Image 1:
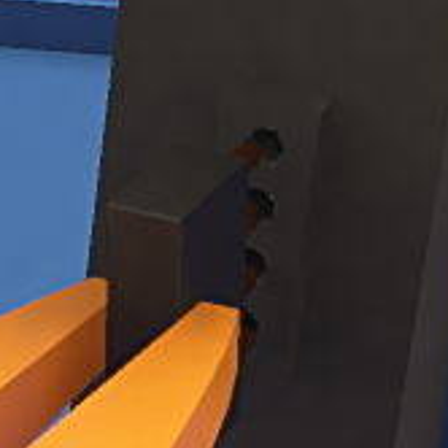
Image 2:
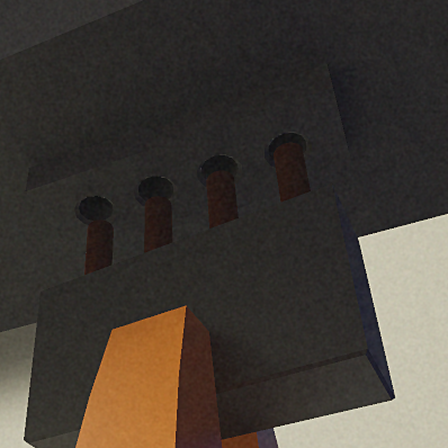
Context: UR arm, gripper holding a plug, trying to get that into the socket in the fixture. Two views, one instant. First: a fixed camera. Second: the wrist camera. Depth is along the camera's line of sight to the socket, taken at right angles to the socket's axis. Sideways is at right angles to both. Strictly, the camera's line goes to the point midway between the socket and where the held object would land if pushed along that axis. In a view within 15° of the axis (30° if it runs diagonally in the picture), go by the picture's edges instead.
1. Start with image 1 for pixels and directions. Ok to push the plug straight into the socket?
Not yet. Twist the plug 6° clockwise, as seen from its tail end. Then slide it straight in.
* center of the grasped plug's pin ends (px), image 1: (246, 247)
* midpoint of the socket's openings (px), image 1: (251, 237)
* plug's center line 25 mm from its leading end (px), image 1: (156, 332)
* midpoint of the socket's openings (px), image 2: (187, 182)
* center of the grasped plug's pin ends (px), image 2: (188, 193)
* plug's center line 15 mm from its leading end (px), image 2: (193, 298)
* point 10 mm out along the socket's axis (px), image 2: (189, 245)
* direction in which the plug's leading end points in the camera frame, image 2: [0.00, -0.82, 0.57]
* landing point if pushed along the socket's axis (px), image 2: (188, 179)
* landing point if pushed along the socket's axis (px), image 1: (254, 239)
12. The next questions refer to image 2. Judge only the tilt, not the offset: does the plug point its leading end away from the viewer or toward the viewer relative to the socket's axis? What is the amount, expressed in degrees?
toward, 1°
